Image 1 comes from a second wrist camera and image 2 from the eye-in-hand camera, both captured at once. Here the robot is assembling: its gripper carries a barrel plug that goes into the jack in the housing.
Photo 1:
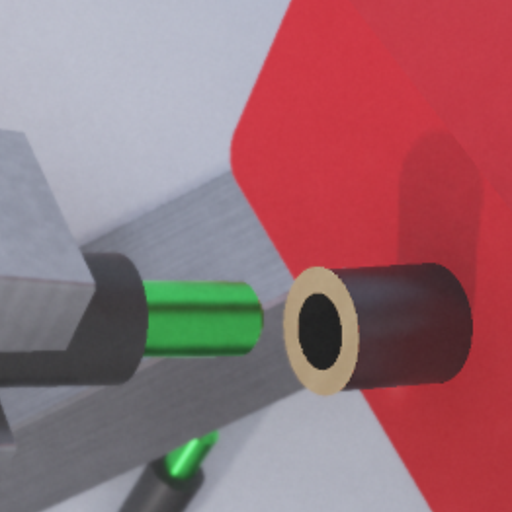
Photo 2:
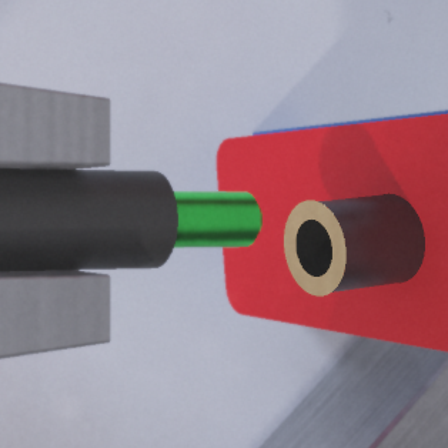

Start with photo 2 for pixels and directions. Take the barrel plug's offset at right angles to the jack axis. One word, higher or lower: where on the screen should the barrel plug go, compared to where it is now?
lower
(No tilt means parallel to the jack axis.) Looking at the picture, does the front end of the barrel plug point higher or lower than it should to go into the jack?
lower
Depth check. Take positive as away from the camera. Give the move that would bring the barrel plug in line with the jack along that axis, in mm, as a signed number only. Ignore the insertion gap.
+2
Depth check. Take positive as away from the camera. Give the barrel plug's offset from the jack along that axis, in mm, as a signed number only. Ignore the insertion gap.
-2
